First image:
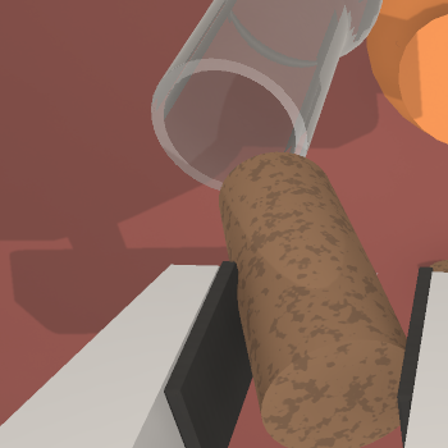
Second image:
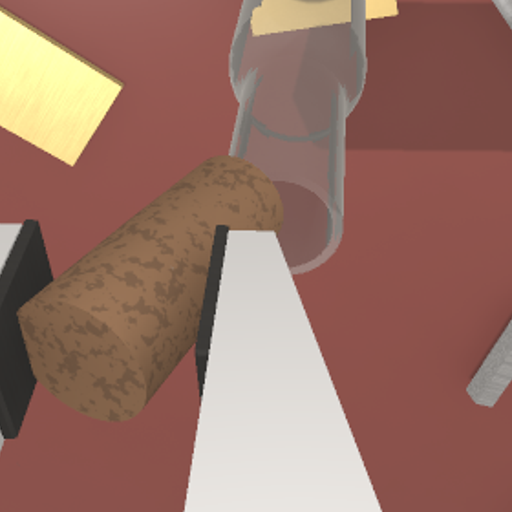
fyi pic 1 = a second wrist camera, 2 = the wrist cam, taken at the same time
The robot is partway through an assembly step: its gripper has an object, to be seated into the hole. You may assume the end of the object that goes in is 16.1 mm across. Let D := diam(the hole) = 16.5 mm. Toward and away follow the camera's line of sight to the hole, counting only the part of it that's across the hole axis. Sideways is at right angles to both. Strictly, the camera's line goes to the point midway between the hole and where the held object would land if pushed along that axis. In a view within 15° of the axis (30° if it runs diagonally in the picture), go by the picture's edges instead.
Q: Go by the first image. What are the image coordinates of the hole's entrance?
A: [230, 130]
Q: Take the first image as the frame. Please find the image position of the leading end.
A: [277, 200]
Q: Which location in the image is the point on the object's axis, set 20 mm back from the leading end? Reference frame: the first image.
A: [310, 297]
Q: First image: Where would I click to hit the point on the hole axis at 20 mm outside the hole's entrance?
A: [187, 219]
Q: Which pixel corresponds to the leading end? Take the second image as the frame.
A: [237, 202]
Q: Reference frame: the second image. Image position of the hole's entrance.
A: [279, 226]
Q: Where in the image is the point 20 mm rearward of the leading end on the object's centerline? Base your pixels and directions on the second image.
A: [161, 279]
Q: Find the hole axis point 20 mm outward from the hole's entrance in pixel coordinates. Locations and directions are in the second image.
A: [268, 315]
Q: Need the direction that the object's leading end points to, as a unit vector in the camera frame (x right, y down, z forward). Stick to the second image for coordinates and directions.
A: [0.38, -0.58, 0.73]
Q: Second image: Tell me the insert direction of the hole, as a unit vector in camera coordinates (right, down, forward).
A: [0.01, -0.68, 0.74]
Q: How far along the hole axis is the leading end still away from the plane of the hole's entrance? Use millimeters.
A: 4.7 mm
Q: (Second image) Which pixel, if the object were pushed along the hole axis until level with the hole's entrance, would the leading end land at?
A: [240, 183]
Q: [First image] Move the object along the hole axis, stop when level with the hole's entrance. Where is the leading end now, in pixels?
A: [284, 181]
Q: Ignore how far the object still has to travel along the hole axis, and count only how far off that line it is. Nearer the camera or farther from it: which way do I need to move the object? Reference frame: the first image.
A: Nearer the camera.
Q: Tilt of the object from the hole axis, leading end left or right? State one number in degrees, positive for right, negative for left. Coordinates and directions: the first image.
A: -20
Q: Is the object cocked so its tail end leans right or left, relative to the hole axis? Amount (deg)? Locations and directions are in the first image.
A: 20° right
